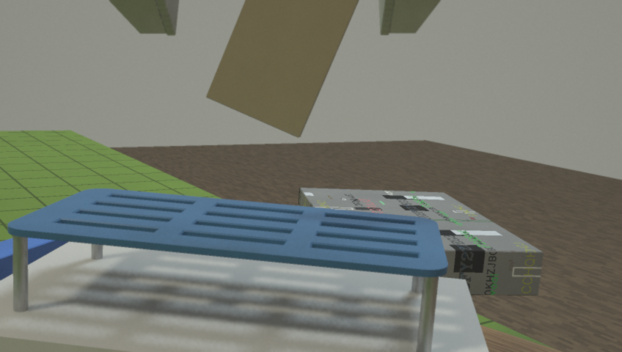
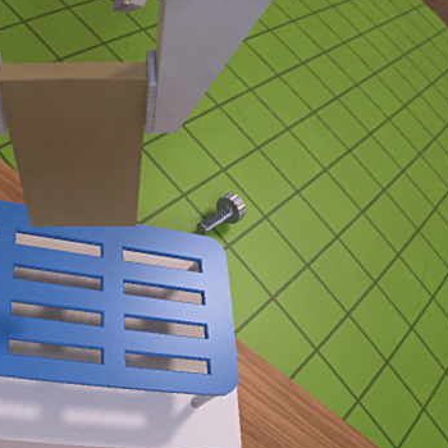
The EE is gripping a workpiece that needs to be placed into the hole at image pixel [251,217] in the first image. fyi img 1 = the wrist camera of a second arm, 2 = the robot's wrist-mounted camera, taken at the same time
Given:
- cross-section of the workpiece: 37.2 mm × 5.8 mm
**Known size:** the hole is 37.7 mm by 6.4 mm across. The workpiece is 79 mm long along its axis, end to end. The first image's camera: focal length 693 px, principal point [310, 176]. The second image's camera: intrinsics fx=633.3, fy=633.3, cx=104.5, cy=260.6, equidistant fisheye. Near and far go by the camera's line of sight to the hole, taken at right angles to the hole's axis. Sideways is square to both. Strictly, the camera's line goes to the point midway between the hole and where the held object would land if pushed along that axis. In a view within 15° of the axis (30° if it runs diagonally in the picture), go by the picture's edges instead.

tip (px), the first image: [253, 117]
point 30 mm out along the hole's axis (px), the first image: [254, 143]
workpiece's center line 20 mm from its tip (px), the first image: [274, 67]
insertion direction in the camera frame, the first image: [-0.07, 0.98, 0.18]
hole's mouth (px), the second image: [58, 312]
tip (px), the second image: [83, 219]
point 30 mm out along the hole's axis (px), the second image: [79, 280]
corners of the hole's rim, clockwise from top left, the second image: [12, 299], [102, 311], [102, 325], [11, 314]
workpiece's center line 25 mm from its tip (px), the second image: [80, 182]
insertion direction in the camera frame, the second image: [-0.32, 0.46, 0.83]
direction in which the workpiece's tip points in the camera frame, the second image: [0.01, 0.41, 0.91]
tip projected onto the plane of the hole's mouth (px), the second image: [53, 272]
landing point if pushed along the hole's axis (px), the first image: [247, 228]

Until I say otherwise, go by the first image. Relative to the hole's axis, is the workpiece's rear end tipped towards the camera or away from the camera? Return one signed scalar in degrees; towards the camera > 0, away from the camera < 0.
-1

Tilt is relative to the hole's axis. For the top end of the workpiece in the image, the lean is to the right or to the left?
right

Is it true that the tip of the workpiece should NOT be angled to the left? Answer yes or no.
yes

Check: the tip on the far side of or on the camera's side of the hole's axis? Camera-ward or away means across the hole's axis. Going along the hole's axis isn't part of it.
camera's side

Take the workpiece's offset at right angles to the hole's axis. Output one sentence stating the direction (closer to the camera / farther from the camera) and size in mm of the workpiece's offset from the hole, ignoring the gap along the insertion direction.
The workpiece is 17.9 mm closer to the camera.

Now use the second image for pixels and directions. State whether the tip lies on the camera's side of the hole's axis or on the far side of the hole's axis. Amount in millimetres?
14.9 mm to the far side

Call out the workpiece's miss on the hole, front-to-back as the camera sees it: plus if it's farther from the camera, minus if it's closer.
+14.9 mm
